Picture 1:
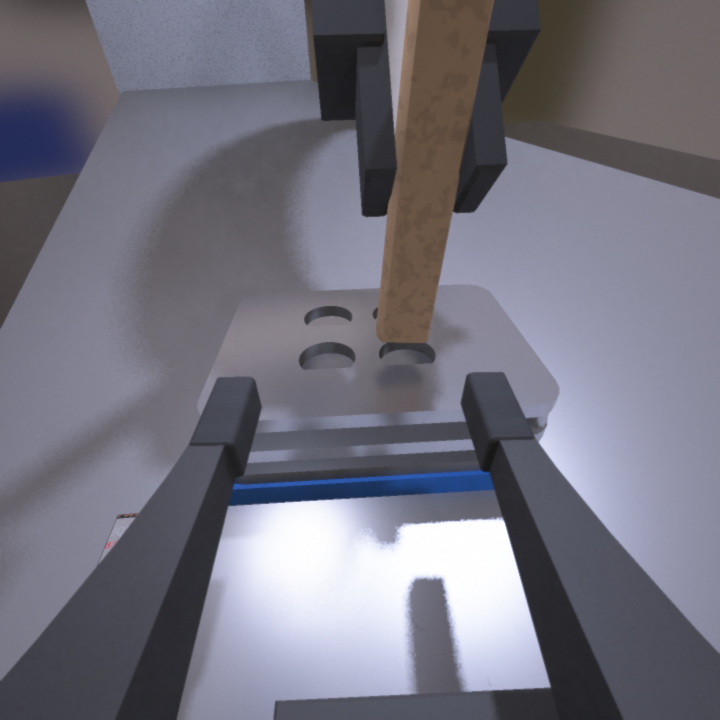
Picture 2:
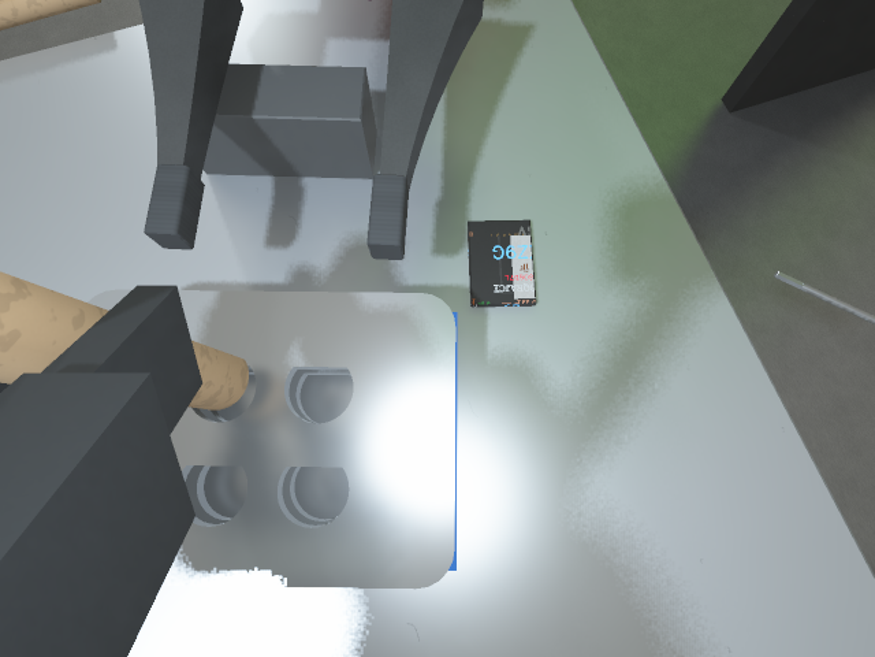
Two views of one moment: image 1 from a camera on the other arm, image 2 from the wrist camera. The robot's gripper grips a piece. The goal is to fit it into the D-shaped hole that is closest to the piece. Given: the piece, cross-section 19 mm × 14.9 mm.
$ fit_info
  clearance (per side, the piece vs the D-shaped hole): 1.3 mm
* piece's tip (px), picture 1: [401, 335]
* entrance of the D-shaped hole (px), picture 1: [407, 353]
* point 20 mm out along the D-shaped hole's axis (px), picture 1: [410, 307]
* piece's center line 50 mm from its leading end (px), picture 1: [423, 188]
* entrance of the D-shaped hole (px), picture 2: [221, 387]
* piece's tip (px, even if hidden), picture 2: [218, 378]
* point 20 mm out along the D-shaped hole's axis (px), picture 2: [193, 379]
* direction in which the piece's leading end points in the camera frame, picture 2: [0.08, 0.21, 0.97]
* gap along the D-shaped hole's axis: 9.6 mm
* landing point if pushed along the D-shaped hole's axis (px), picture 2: [230, 381]
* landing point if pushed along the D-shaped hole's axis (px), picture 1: [400, 356]

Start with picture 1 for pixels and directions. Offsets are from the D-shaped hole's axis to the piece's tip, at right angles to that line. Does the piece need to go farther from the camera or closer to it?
Farther from the camera, by 2.3 mm.

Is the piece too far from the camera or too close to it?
Too close to the camera, by 2.3 mm.

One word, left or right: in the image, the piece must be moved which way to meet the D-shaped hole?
right

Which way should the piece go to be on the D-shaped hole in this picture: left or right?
right

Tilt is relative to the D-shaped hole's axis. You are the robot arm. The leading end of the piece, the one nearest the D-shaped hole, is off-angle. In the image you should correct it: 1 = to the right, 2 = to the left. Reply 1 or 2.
1

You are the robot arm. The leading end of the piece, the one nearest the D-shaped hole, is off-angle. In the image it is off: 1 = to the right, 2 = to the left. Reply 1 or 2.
2

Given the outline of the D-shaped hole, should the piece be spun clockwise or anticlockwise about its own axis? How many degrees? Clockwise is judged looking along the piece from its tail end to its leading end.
clockwise, 1°

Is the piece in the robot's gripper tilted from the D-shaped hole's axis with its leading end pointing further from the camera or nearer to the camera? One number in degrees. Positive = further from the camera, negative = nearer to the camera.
-1
